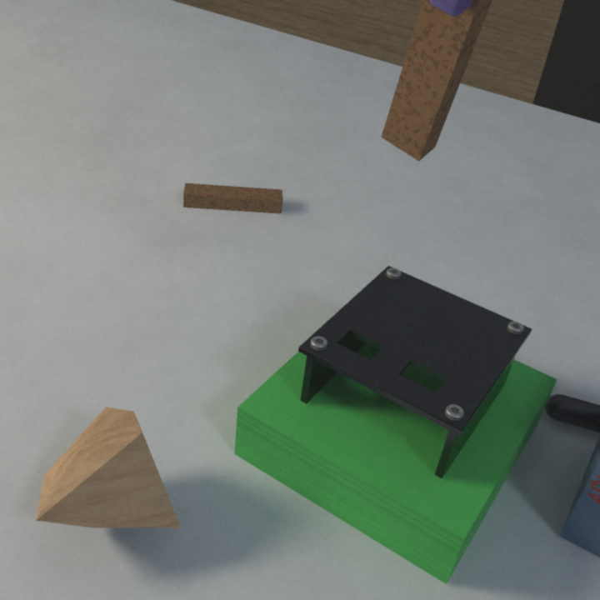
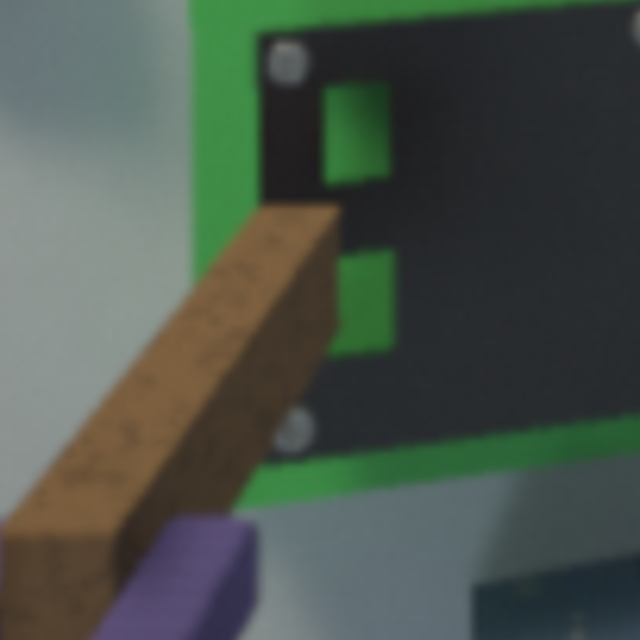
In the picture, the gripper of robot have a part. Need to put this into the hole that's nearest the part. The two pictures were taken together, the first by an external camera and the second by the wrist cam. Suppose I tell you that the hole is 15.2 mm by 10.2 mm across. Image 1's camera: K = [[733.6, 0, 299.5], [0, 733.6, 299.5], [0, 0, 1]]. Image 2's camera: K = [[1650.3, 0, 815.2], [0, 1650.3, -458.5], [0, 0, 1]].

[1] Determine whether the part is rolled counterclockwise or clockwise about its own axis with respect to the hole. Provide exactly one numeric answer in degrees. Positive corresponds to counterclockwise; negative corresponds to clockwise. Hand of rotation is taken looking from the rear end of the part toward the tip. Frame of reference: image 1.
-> -3
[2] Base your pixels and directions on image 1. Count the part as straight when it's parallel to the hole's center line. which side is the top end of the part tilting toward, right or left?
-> right
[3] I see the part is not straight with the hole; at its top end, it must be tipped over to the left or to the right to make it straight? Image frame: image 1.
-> It must be tipped to the left.
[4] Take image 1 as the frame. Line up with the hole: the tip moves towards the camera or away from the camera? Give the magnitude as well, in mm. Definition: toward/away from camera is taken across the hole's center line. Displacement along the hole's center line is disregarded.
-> Away, 1 mm
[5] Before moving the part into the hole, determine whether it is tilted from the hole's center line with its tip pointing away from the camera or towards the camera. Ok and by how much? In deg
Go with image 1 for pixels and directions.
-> Away, 15 degrees
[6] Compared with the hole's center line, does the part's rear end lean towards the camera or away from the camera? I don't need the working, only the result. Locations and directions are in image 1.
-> Towards
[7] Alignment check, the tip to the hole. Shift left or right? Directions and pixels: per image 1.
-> Left
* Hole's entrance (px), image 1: (360, 344)
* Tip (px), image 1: (407, 143)
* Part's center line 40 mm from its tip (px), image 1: (447, 30)
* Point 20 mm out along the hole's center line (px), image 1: (368, 303)
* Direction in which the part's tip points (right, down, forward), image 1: [-0.15, 0.59, 0.80]
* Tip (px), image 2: (300, 266)
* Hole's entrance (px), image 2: (356, 132)
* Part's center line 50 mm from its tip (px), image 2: (119, 529)
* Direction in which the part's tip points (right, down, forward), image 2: [0.00, -0.02, 1.00]
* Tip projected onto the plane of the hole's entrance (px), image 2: (357, 148)
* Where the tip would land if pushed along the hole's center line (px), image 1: (366, 347)
